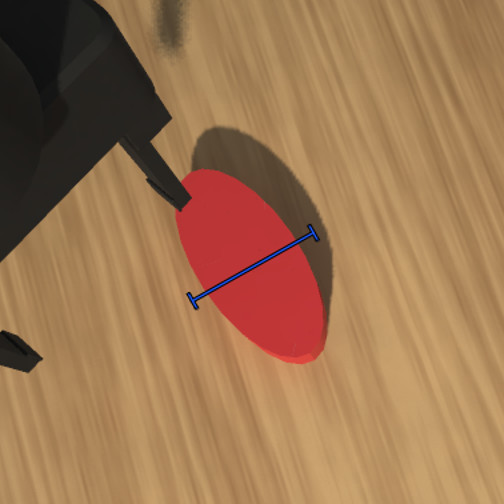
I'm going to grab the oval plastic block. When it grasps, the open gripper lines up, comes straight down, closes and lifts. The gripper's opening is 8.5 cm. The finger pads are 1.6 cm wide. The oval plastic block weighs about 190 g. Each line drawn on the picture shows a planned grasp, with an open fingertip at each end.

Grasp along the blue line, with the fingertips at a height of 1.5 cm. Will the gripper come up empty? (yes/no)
no
